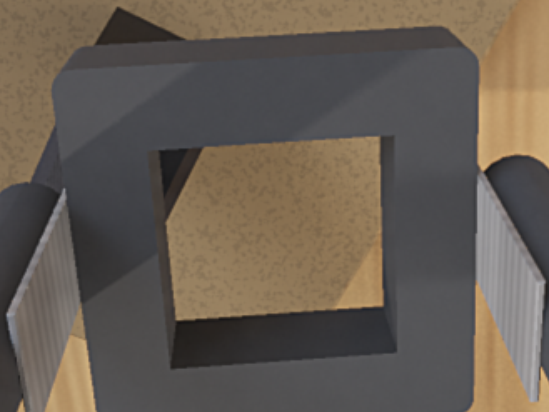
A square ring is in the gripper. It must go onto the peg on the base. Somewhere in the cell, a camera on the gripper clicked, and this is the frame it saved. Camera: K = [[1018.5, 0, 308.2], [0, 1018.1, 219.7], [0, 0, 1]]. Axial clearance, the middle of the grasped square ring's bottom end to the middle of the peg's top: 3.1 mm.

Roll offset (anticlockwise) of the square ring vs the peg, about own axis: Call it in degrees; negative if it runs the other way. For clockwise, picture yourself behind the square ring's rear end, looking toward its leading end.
29
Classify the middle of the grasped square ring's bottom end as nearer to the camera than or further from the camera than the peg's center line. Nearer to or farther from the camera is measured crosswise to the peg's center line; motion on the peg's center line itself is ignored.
further
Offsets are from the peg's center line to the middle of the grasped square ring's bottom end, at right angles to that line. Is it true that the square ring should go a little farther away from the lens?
No
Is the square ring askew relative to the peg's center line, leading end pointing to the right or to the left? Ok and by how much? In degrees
1° left
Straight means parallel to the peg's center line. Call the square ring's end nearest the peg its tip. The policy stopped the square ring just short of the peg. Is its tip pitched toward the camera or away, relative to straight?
Its tip is pitched away from the camera.
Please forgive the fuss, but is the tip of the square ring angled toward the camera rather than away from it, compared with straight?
No
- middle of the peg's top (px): [114, 169]
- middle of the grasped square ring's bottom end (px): [274, 216]
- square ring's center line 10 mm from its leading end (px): [276, 244]
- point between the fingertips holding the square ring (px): [275, 215]
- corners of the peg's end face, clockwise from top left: [82, 96], [189, 145], [144, 237], [40, 192]
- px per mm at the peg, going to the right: 7.4
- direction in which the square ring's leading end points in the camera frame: [-0.07, -0.36, 0.93]
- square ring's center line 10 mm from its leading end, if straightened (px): [273, 249]
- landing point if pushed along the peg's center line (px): [274, 207]
